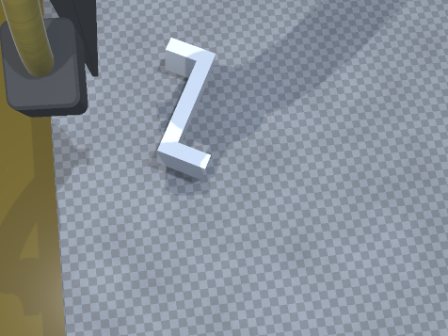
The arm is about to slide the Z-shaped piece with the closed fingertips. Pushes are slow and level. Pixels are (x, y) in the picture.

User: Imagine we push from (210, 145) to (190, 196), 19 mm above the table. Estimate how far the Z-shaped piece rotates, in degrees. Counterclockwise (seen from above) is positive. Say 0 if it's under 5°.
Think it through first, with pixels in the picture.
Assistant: In the picture, it goes mostly down.
The center of mass is at (186, 109).
The push's line passes right of the center of mass.
Pushing down, right of the center of mass, turns it clockwise.
Answer: -15
